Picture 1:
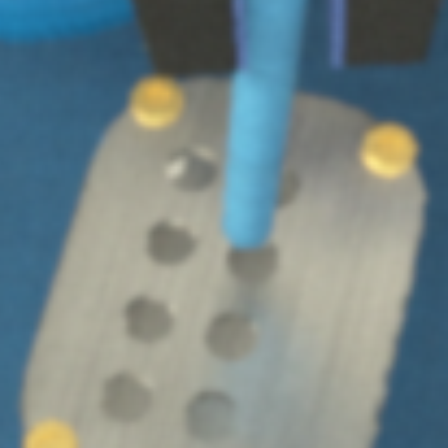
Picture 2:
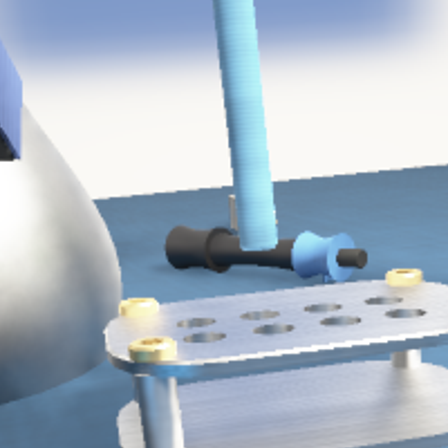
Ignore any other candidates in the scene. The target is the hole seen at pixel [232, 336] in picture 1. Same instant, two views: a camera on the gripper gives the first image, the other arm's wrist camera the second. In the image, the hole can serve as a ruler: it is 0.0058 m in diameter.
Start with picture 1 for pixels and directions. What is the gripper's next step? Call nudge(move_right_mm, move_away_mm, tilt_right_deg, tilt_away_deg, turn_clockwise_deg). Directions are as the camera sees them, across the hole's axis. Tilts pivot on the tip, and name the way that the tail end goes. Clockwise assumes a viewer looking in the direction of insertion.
nudge(-2.4, -8.4, -4, 0, 0)
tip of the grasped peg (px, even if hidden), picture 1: (247, 228)
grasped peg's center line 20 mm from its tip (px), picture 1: (258, 136)
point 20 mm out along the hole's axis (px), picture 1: (225, 261)
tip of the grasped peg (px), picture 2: (259, 249)
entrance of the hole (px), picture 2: (322, 307)
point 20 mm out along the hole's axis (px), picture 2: (314, 165)
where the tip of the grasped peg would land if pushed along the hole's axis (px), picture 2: (264, 315)
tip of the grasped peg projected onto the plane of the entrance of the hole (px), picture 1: (249, 264)
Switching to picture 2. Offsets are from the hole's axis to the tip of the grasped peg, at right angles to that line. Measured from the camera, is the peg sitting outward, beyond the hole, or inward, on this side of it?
Inward
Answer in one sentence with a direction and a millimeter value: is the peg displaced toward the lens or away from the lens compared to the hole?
It is displaced 2.2 mm toward the lens.
